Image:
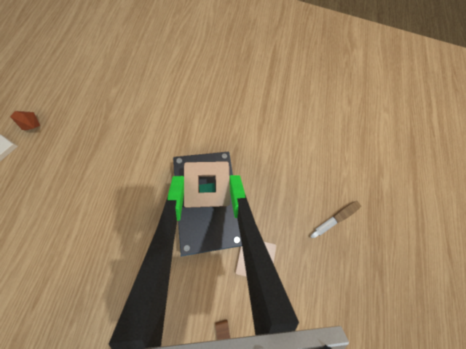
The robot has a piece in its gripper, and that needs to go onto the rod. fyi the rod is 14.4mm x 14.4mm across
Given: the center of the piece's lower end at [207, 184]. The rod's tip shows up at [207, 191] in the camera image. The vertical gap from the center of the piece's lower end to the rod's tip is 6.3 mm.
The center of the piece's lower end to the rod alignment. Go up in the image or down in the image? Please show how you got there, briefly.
Lower end at [207, 184], rod at [207, 191]
Gap along the axis ≈ 6.3 mm
Pushed straight on, it lands at [207, 186]
Its miss has a component of 5.1 px up in the image
Scale that way ≈ 1.06 px/mm
Offset = 5.1 / 1.06 = 4.8 mm
Answer: Down

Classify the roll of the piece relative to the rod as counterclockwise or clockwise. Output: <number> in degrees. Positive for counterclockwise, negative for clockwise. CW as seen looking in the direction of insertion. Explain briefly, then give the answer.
Across its lower end, its midline runs from [185, 185] to [229, 184]
Matched to the rod, that would run from [185, 187] to [228, 182]
So it's rolled about 6° clockwise
Answer: -6

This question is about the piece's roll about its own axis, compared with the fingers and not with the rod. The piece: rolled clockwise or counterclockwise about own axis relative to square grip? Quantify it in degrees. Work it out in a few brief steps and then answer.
Across its lower end, its midline runs from [185, 185] to [229, 184]
Square in the fingers, that would run from [185, 185] to [229, 184]
So it's rolled about 0°
Answer: 0°

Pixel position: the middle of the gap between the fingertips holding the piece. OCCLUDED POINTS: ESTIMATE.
[207, 181]

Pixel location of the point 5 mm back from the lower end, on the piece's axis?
[207, 183]

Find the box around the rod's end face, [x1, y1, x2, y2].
[198, 182, 216, 200]

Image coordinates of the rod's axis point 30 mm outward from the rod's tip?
[207, 184]

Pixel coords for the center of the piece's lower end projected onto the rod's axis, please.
[207, 190]

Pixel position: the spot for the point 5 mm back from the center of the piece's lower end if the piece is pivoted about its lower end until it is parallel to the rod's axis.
[207, 183]

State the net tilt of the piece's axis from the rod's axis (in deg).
4°
